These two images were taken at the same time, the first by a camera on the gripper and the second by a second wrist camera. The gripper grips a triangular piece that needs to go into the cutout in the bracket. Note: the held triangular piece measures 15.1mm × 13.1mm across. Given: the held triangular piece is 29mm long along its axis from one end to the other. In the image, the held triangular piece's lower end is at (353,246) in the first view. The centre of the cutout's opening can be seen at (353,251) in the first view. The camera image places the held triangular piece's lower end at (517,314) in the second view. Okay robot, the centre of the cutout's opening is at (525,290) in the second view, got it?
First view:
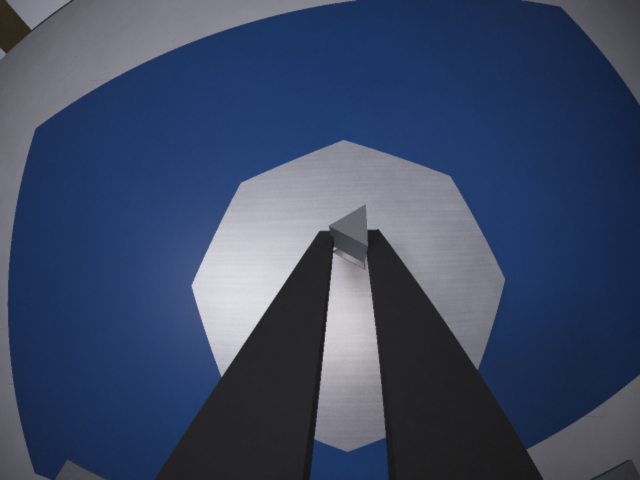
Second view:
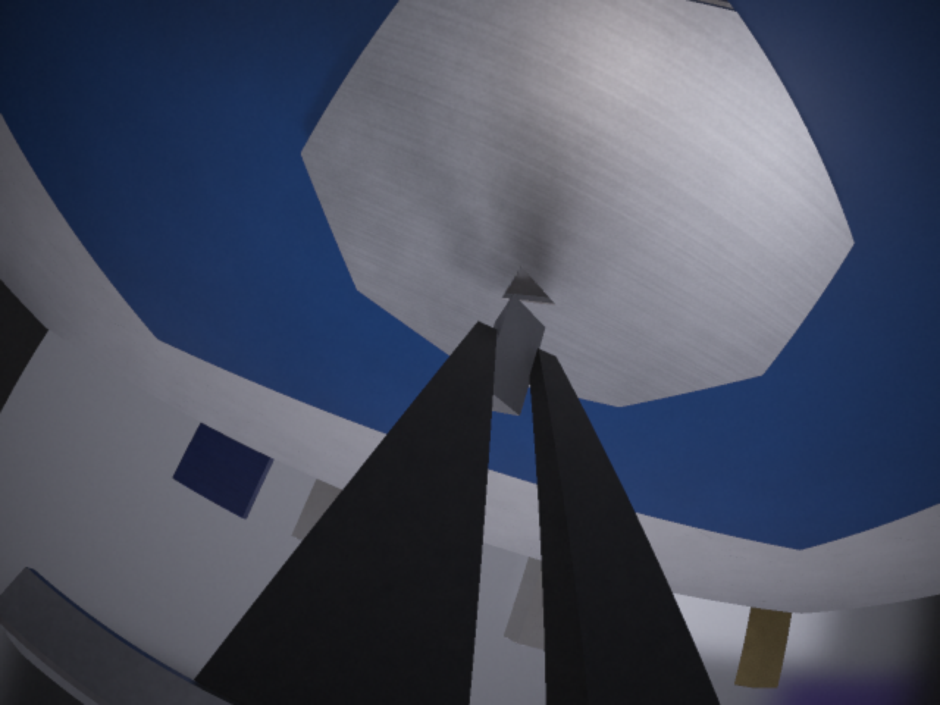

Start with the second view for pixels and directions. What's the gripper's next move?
It's lined up and straight, so guide it straight in.
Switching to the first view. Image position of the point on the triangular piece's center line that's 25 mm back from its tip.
(354,228)
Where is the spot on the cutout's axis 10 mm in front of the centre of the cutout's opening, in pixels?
(353,245)
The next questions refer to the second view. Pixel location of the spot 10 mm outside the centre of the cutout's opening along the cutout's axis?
(517,317)
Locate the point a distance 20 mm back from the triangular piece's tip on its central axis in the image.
(498,374)
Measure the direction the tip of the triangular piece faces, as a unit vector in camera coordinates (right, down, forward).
[0.31, -0.81, 0.50]
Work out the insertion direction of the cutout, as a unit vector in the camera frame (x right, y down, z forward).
[0.31, -0.81, 0.50]
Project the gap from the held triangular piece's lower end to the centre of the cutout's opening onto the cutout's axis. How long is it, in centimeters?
0.9 cm
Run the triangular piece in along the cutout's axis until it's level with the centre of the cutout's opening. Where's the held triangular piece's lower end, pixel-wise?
(525,290)
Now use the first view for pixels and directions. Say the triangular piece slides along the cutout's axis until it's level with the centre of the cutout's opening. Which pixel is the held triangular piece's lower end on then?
(353,251)
